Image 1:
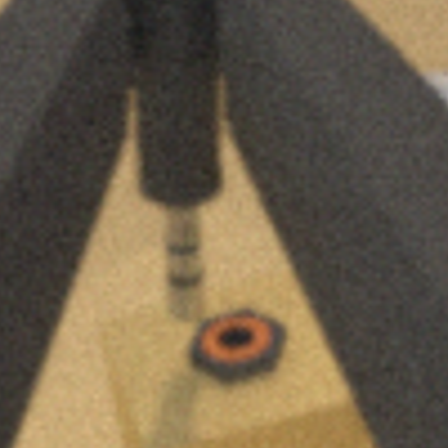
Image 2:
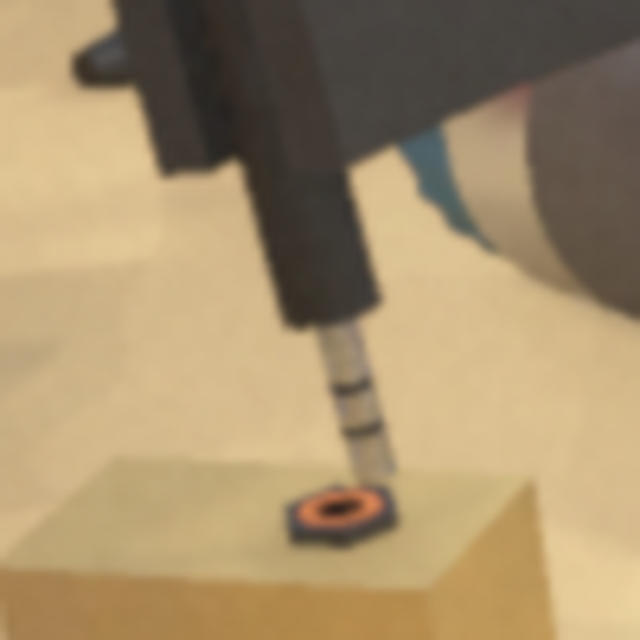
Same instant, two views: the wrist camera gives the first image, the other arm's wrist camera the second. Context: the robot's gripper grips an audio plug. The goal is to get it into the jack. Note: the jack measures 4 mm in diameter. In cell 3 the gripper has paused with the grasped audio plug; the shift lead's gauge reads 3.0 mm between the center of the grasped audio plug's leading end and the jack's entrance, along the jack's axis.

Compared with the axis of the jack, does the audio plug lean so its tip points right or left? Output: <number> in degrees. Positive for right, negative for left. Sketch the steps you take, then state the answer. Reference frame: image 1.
Tip at (186, 315)
30 mm back along its center line: (173, 28)
If it were straight, that would be at (132, 32)
The difference has a component of 41.4 px right
At about 11.14 px/mm, that's 41.4 / 11.14 = 3.7 mm
Its back end leans asin(3.7 / 30) = 7° that way, so its tip points left
So: -7

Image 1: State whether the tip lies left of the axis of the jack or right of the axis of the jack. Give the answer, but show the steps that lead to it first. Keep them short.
Tip at (186, 315), jack at (236, 338)
Gap along the axis ≈ 3.0 mm
Pushed straight in, it lands at (191, 342)
Its miss has a component of 45.0 px left
Scale that way ≈ 10.46 px/mm
Offset = 45.0 / 10.46 = 4.3 mm
So: left
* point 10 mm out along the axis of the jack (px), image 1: (219, 248)
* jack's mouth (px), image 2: (340, 508)
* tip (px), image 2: (377, 481)
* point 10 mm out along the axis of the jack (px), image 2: (321, 390)
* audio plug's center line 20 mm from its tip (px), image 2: (312, 238)
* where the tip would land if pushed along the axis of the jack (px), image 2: (382, 516)
